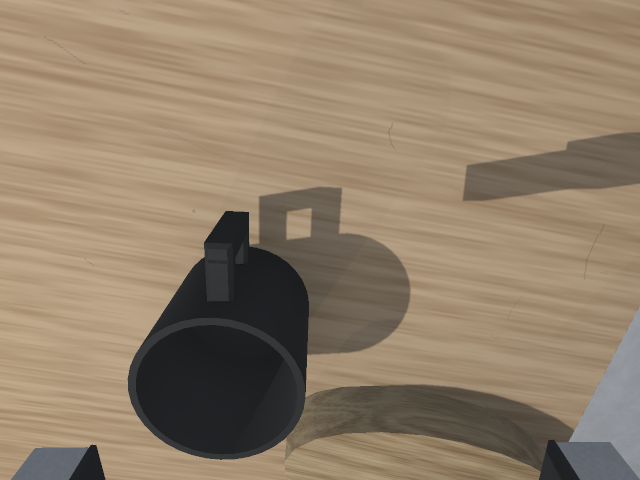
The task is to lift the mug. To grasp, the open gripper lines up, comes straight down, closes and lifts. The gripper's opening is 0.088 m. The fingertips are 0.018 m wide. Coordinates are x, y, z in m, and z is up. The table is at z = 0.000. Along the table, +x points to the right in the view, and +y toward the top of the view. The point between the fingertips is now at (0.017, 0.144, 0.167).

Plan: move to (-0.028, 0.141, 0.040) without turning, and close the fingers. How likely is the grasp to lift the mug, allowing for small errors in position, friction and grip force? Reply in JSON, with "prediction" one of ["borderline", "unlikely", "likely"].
{"prediction": "likely"}

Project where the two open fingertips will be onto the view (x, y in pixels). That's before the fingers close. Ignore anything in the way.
(135, 249) and (317, 247)

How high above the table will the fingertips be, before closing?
0.040 m

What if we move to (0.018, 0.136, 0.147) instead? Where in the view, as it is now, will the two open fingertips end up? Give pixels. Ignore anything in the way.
(152, 432) and (500, 428)
